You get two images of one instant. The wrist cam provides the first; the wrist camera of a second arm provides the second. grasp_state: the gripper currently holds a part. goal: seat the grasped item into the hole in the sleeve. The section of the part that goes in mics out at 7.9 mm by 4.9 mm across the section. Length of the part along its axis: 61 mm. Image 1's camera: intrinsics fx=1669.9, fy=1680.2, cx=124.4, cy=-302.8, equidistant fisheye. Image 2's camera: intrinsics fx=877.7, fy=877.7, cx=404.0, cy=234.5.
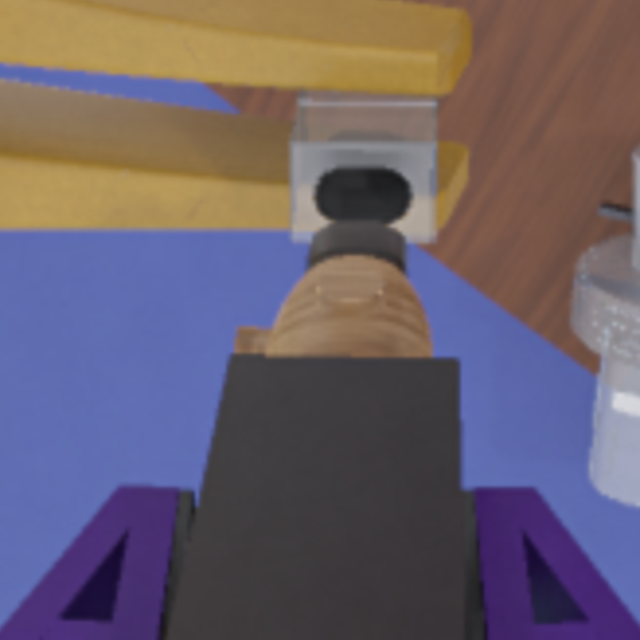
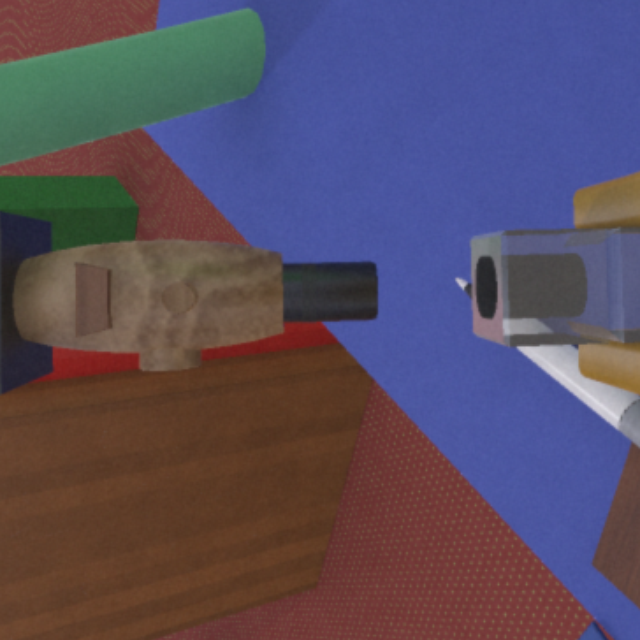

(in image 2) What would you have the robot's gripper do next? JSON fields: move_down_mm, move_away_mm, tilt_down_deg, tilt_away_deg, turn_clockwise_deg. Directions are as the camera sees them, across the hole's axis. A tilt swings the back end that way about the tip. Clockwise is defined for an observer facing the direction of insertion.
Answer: {"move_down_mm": 0.0, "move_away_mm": 0.0, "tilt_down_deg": 0, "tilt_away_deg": 0, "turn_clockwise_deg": 0}

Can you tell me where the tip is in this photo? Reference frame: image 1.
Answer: [358, 248]

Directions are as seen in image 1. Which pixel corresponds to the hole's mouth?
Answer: [363, 196]

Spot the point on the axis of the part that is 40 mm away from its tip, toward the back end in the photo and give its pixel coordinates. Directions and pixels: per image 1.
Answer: [332, 556]

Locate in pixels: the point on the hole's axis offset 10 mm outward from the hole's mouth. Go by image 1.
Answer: [358, 249]

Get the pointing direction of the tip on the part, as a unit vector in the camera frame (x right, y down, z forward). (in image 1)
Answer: [0.16, -0.14, 0.98]

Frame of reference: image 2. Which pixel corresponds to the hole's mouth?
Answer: [485, 287]

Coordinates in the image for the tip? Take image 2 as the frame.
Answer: [373, 290]

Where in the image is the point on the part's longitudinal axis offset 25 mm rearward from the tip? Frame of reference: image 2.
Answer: [68, 298]

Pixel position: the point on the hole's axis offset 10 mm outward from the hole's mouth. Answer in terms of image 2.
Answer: [371, 290]

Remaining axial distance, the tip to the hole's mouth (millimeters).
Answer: 9.8 mm

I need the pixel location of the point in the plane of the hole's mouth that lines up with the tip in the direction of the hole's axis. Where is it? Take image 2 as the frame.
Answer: [485, 287]

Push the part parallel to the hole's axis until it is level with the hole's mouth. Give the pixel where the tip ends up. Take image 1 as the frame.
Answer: [362, 196]
